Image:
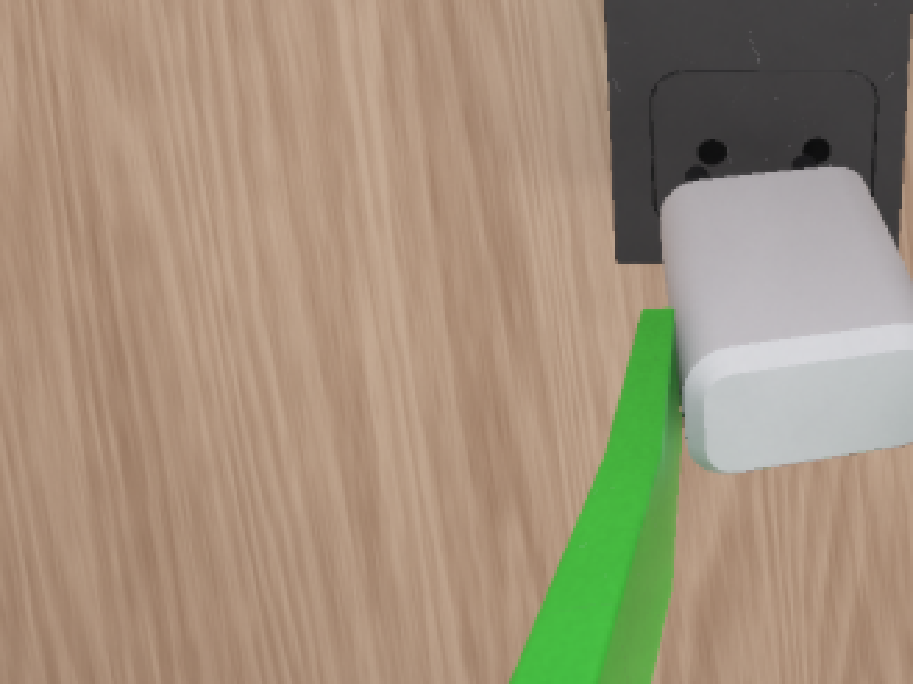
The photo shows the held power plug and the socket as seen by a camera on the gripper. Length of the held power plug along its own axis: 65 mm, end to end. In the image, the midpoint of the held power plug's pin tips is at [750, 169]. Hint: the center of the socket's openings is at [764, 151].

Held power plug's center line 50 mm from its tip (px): [799, 338]
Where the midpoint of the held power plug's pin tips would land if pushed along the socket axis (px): [749, 155]

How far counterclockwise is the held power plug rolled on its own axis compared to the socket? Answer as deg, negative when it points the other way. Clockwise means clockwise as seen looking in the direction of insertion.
2

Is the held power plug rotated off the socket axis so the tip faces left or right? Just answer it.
Left

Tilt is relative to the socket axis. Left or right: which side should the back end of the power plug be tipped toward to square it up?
Left

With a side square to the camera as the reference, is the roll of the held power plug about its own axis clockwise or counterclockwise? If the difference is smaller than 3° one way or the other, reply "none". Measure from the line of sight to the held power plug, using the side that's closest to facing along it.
Clockwise
